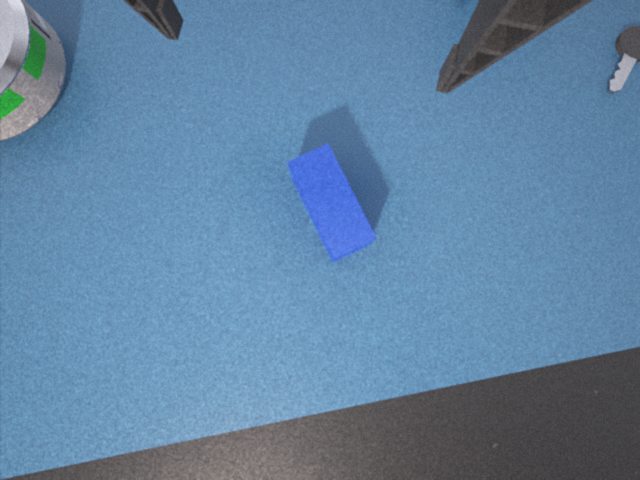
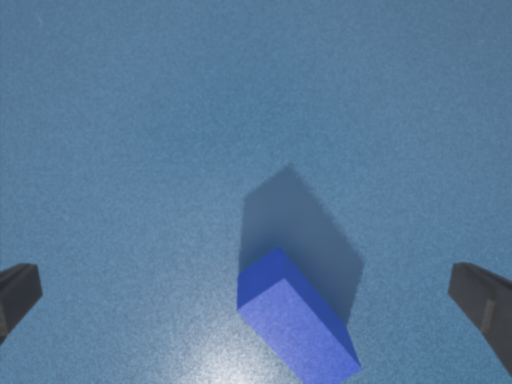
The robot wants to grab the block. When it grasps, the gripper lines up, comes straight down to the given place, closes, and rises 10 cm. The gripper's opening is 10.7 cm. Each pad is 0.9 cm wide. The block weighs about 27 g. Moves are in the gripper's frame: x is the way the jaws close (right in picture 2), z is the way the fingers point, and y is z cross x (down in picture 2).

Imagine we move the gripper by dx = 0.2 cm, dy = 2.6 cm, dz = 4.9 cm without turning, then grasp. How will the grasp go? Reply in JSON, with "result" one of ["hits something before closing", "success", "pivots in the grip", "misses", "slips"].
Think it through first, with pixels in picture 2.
Open fingertips: [118, 272] and [385, 271]
Their height above the table: 1.2 cm
Way in: clear.
The fingers overlap it by 1.4 cm from their tips.
They meet a corner or a slope.
That's too steep for friction to hold.
Answer: {"result": "slips"}

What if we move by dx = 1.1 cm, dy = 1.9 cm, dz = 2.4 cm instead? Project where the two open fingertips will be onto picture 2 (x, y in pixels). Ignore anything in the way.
[120, 290] and [439, 289]

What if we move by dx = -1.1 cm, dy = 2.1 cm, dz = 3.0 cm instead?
[63, 286] and [368, 285]
